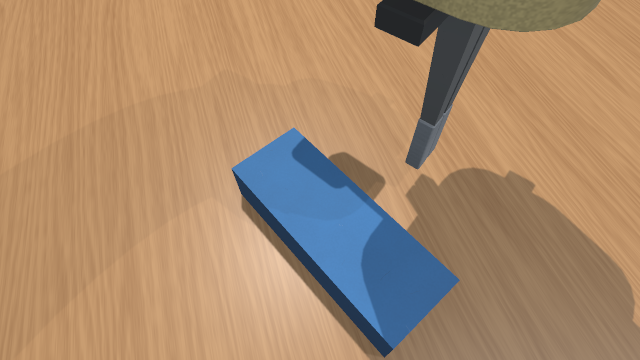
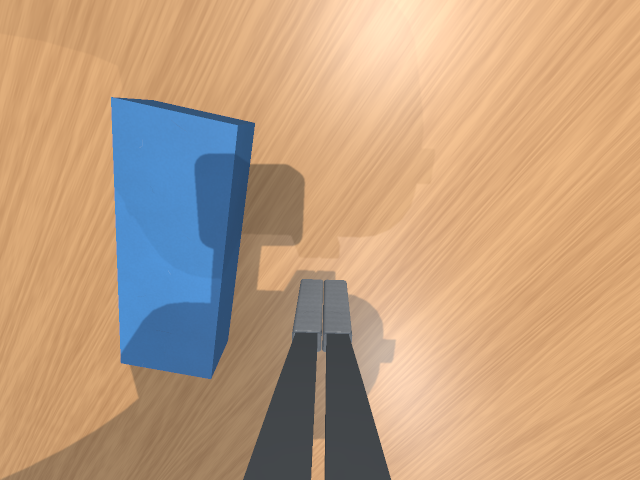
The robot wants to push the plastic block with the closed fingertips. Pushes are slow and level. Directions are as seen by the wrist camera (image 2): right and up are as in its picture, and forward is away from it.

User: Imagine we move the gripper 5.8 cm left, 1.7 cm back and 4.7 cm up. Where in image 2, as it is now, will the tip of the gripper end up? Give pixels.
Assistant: (150, 155)

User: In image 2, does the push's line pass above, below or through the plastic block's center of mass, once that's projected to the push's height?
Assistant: Above it

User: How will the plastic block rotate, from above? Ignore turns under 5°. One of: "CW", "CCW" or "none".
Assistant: CCW

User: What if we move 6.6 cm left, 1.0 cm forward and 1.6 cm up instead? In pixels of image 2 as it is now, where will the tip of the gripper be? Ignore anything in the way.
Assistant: (167, 245)
